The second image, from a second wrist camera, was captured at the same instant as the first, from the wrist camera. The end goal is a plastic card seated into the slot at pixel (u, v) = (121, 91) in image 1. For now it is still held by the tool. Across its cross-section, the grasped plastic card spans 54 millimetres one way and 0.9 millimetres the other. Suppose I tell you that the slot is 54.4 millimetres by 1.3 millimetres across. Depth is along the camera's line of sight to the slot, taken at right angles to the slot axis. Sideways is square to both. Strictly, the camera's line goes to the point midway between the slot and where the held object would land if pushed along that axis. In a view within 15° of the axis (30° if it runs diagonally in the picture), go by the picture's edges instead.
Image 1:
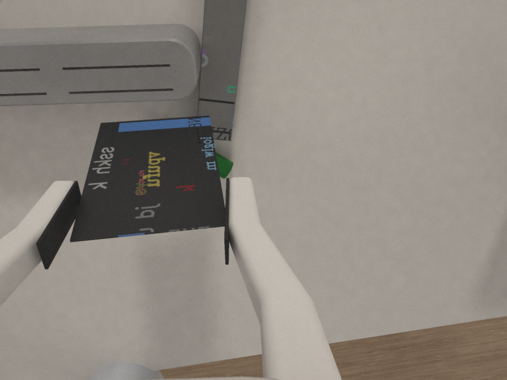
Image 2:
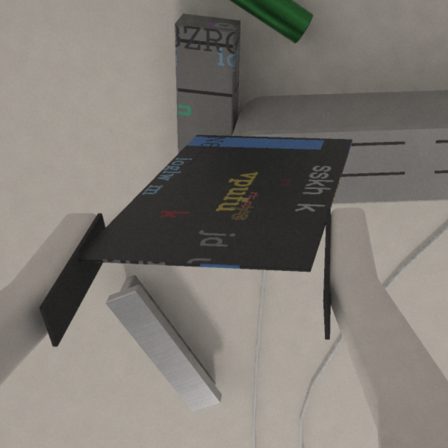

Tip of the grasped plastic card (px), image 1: [156, 119]
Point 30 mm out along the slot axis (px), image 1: [106, 112]
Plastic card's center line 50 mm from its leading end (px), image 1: [153, 175]
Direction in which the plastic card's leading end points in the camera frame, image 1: [-0.16, -0.59, 0.79]
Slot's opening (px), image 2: [332, 145]
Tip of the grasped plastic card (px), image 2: [274, 138]
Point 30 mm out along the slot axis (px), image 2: [331, 183]
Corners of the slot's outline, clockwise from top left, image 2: [261, 146], [402, 141], [402, 144], [261, 149]
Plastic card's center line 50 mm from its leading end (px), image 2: [234, 198]
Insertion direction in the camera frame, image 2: [-0.04, -0.53, 0.85]
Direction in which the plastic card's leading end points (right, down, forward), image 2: [0.09, -0.45, 0.89]
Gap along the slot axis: 15 mm
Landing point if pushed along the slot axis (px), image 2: [277, 121]
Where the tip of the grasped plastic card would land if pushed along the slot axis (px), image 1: [160, 108]
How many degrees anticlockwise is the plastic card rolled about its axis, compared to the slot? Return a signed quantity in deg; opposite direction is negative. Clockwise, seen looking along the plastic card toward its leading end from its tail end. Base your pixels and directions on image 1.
-1.1
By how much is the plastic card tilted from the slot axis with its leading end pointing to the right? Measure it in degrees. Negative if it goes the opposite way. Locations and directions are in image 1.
-8.6
